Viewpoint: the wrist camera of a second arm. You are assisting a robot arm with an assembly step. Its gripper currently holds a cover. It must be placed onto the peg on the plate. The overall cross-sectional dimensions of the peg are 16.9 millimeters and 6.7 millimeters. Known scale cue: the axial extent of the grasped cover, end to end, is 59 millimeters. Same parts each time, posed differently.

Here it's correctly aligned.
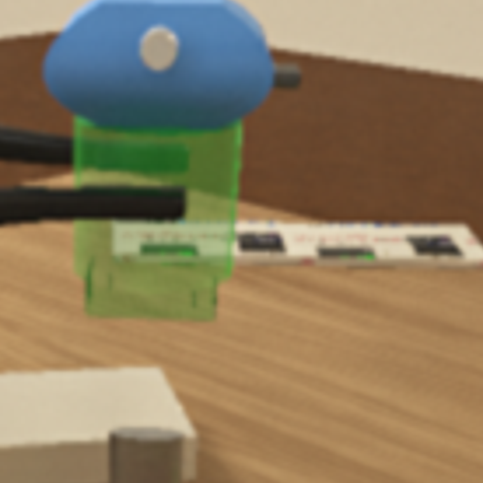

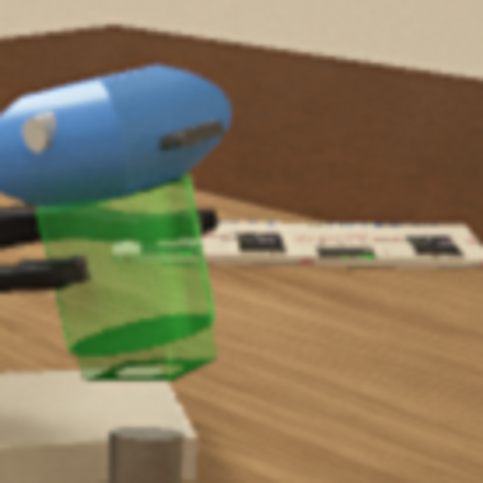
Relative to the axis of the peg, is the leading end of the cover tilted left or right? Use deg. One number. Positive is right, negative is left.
14
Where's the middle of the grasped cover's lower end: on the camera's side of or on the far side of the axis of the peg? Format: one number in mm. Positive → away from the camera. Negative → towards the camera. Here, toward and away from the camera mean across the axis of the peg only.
-0.1
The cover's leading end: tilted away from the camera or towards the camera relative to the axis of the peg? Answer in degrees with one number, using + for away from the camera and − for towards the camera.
-8
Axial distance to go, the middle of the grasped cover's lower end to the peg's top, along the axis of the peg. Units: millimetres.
14.7 mm

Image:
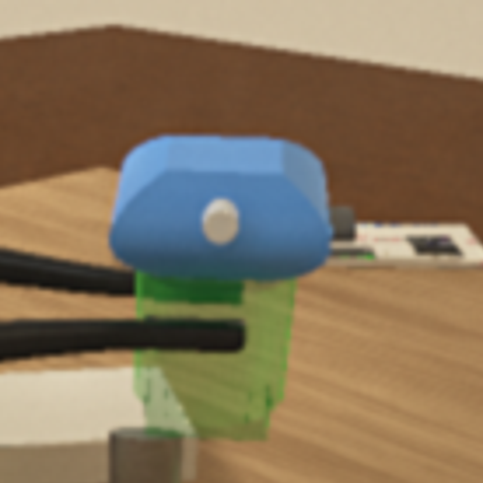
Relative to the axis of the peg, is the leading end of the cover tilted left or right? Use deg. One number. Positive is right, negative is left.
0
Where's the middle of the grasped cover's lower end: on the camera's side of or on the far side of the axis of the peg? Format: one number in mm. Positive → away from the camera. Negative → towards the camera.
1.4
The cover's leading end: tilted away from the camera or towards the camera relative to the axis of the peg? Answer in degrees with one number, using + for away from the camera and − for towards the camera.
9
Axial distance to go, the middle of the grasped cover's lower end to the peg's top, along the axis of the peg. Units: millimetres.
3.3 mm

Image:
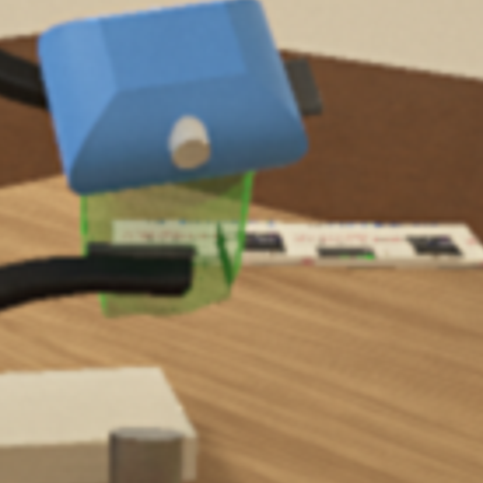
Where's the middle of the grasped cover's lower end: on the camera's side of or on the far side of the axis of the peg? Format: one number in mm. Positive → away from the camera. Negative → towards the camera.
1.1
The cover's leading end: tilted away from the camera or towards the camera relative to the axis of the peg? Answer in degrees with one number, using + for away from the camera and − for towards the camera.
33
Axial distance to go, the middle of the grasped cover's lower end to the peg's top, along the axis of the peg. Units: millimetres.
34.3 mm

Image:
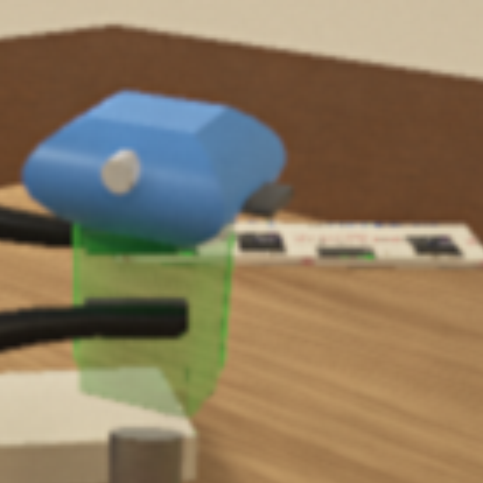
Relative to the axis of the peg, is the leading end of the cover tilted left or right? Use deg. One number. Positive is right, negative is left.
0
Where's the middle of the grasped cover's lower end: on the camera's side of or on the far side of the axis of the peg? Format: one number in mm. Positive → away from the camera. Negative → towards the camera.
0.0
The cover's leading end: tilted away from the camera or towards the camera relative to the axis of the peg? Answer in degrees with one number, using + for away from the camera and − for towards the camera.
7
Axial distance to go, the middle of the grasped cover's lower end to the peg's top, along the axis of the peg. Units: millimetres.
10.2 mm

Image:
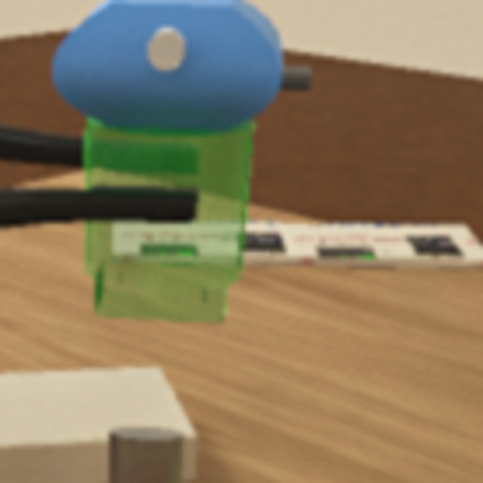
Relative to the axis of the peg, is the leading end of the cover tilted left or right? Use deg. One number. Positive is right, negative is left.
0
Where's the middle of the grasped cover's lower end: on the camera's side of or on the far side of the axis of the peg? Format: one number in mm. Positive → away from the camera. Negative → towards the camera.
-0.1
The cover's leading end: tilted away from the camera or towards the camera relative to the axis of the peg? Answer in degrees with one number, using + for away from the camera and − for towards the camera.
0
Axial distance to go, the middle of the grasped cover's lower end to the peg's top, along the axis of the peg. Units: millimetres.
28.6 mm

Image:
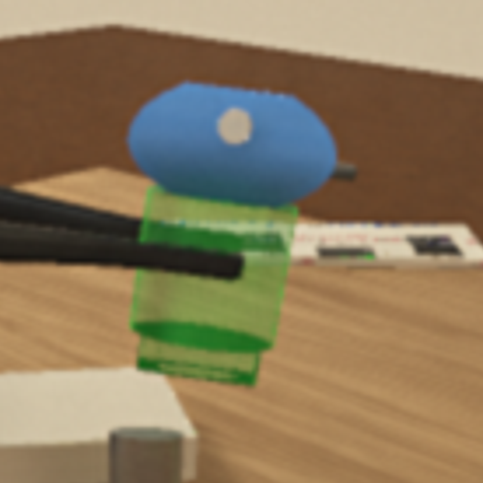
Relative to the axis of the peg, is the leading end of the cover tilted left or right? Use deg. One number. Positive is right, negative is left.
-6
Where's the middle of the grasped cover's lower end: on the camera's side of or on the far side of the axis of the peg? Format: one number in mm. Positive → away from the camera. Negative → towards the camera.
11.3
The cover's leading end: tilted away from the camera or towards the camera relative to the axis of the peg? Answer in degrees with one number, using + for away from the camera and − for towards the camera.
-9
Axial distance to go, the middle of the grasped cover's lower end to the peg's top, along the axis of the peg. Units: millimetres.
10.5 mm

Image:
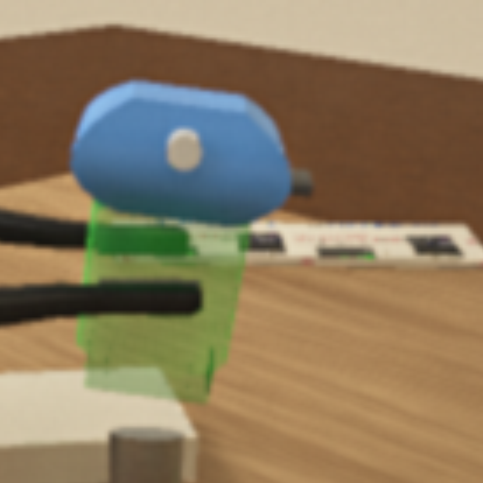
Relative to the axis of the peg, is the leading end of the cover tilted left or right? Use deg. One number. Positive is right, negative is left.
-6
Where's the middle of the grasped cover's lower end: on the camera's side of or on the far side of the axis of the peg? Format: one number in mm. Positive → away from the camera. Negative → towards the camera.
0.0
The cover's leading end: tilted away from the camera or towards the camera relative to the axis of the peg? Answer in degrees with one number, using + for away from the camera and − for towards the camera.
0
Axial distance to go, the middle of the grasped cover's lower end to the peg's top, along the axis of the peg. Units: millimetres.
11.8 mm
